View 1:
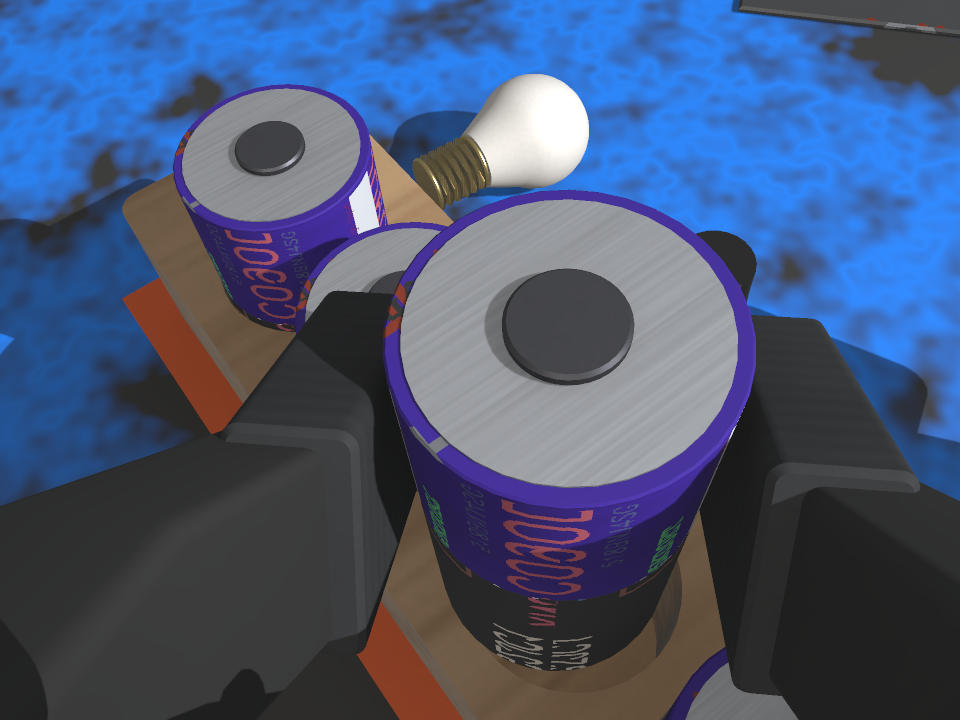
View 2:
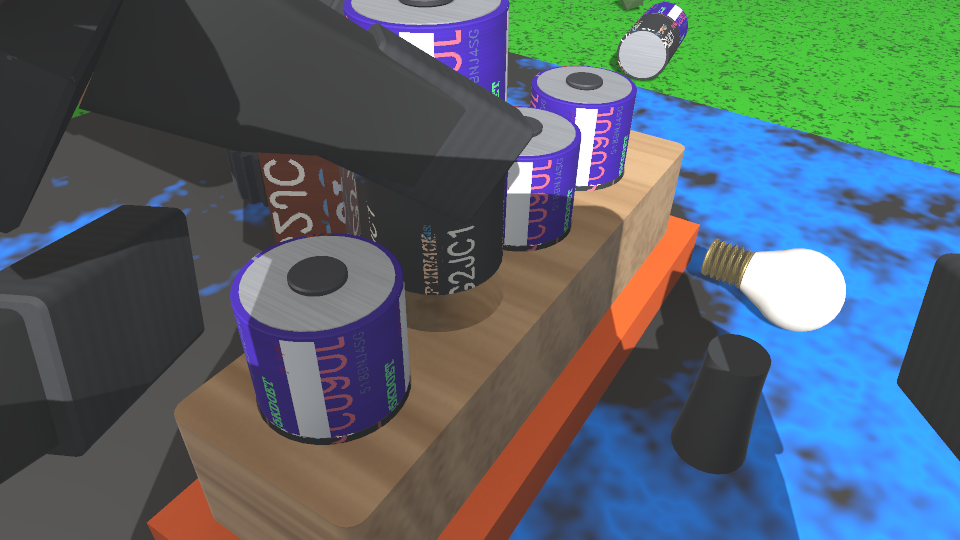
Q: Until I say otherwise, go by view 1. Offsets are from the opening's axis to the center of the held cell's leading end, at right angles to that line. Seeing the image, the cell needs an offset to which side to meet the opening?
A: The right
